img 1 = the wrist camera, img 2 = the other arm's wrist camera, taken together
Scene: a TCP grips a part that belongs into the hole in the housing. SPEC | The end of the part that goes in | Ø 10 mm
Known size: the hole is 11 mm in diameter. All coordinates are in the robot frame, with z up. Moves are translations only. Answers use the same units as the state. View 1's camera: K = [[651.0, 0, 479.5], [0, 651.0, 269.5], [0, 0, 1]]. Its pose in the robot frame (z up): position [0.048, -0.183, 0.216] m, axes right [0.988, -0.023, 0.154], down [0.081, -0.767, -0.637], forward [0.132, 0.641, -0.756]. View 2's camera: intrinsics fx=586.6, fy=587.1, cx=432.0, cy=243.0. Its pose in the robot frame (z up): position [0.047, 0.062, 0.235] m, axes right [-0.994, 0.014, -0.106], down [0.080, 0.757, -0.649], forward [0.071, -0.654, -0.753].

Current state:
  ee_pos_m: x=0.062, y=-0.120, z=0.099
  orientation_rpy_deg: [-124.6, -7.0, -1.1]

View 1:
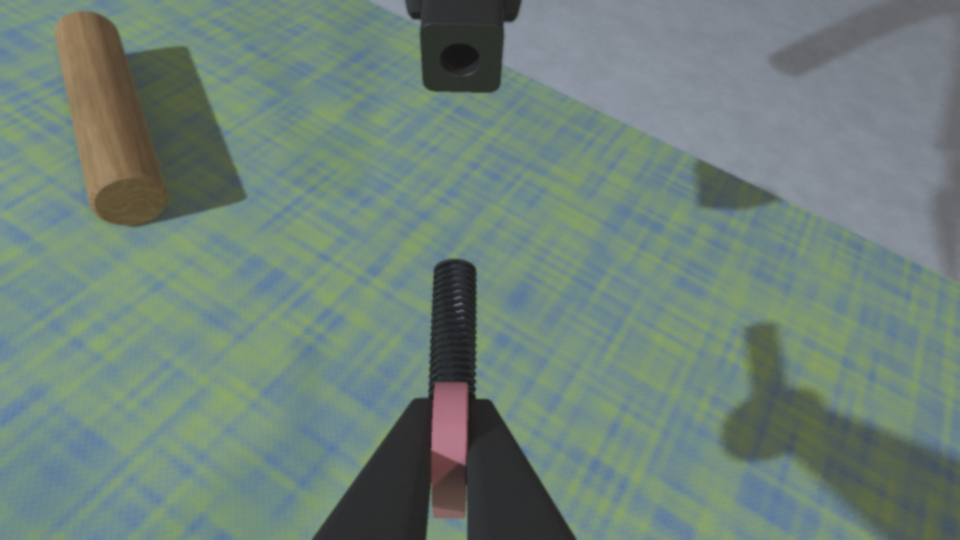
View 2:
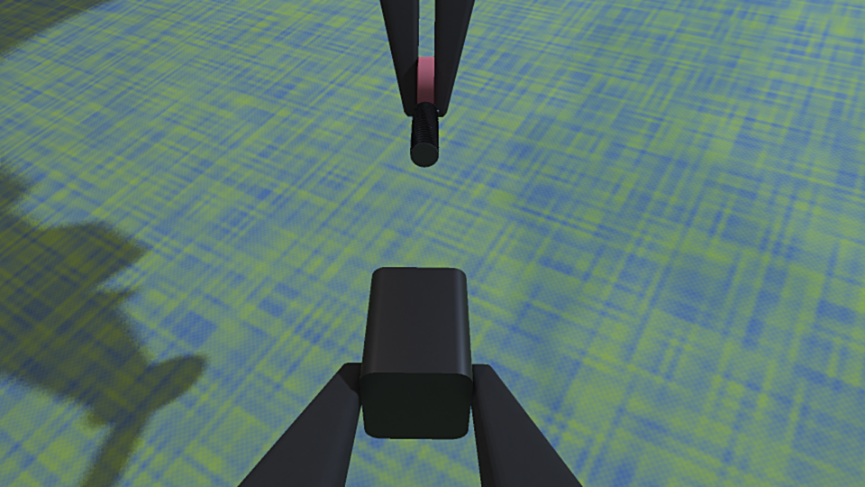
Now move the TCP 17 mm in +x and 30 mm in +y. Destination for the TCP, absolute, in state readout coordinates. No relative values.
x=0.079, y=-0.090, z=0.099

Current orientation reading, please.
[-124.6, -7.0, -1.1]
